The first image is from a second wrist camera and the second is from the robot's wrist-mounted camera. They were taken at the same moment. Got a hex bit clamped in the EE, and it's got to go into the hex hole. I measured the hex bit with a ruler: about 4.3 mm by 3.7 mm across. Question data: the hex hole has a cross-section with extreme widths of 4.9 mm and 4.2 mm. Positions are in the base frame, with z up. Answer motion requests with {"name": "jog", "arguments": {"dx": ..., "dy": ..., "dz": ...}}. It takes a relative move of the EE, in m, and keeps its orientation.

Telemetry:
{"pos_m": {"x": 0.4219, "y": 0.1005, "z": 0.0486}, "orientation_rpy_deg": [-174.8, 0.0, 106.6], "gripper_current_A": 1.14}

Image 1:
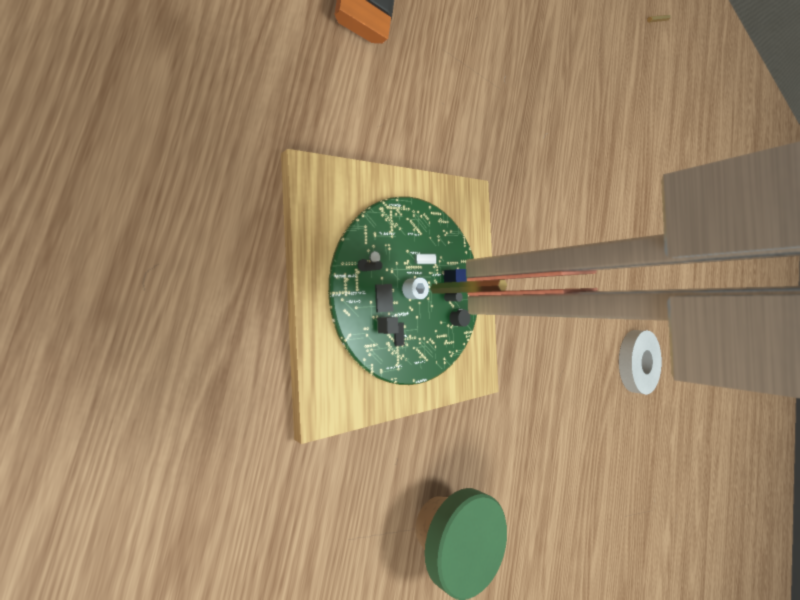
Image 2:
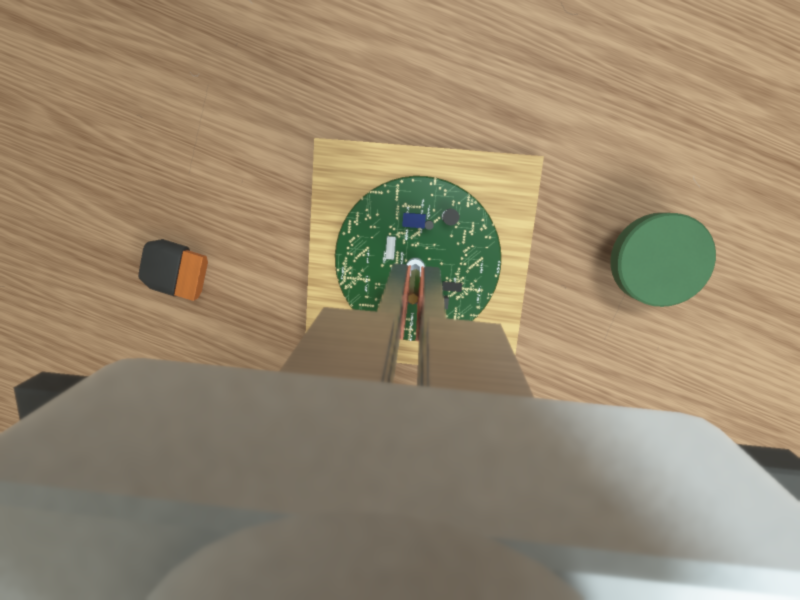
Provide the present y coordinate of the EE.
0.1005 m
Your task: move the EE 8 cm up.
{"name": "jog", "arguments": {"dx": 0.0000, "dy": 0.0000, "dz": 0.0800}}
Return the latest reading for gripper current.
1.14 A
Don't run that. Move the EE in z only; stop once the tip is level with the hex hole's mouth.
{"name": "jog", "arguments": {"dx": 0.0000, "dy": 0.0000, "dz": -0.0086}}
